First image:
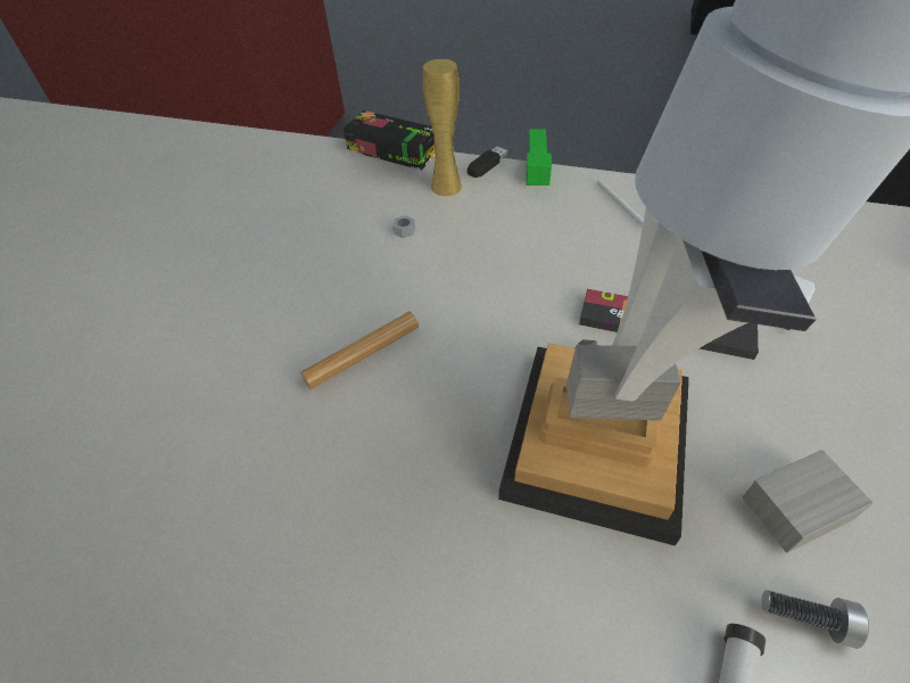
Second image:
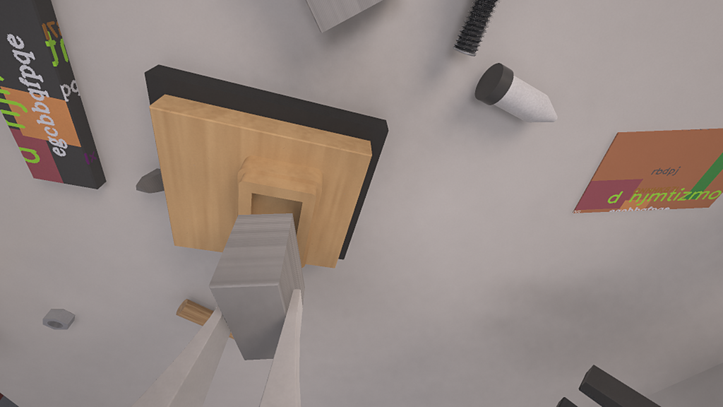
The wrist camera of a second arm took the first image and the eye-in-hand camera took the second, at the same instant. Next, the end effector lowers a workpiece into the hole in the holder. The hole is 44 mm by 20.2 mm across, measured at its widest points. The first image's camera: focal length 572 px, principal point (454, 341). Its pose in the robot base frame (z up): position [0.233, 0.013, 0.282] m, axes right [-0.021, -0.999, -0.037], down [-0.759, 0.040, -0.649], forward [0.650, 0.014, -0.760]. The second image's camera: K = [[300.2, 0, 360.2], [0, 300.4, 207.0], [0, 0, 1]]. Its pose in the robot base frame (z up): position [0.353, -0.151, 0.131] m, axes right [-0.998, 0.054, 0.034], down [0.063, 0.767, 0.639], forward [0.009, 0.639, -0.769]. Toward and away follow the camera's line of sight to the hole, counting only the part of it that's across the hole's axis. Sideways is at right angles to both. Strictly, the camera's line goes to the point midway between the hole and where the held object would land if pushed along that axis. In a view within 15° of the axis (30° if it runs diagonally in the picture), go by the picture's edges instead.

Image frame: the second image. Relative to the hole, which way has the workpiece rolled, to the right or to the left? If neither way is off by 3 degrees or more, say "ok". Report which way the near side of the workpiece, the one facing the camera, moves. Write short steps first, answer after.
Across its leading end, its midline runs from (252, 255) to (298, 253)
Matched to the hole, that would run from (252, 251) to (298, 257)
So it's rolled about 14° to the left
So: left
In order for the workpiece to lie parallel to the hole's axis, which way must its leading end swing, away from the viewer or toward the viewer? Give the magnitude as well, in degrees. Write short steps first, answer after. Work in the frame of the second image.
If it were straight, the workpiece would be seen about 50° from end-on
It's seen about 48° from end-on
Its tail end leans 50 - 48 = 2° toward the viewer, so its leading end points away from the viewer
So: toward, 2 degrees
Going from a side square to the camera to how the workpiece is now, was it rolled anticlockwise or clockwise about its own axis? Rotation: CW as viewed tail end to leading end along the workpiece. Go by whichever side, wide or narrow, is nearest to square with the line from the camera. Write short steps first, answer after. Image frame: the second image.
Across its leading end, its midline runs from (252, 255) to (298, 253)
Square to the camera, that would run from (252, 250) to (298, 258)
So it's rolled about 18° anticlockwise
So: anticlockwise
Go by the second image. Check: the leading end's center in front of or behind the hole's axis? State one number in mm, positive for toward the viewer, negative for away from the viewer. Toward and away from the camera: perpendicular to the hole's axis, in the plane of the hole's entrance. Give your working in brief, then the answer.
The second image: leading end at (275, 254), hole at (273, 235)
The first image: leading end at (612, 402), hole at (603, 410)
Let g be the gap along the axis, d the offset away from the second image's camera, and s the offset to the right in the second image
s ≈ 2.8 mm
In the second image it looks 7.3 mm out along the axis: 0.73 g + 0.69 d - 0.01 s = 7.3
In the first image it looks 3.0 mm across the axis (right is positive): -1.0 d + 0.01 s = 3.0
Solving: g = 12.8 mm, d = -3.0 mm
So: 3.0
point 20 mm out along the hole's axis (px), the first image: (609, 387)
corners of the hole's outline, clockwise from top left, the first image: (563, 386), (649, 404), (645, 437), (556, 417)
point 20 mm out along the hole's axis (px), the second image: (263, 271)
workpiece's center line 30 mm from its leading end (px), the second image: (260, 320)
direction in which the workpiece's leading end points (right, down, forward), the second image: [-0.06, -0.61, 0.79]
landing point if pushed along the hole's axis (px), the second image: (280, 232)
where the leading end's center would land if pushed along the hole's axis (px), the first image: (607, 417)
